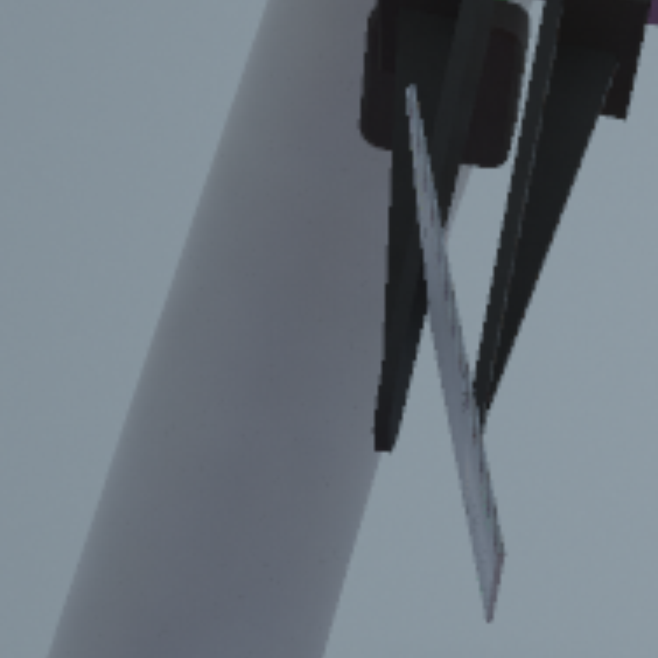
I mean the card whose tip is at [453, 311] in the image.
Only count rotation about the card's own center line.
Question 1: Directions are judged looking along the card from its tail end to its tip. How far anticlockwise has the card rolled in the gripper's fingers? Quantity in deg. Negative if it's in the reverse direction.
-19

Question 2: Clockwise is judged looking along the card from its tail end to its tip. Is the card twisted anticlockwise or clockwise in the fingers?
Clockwise
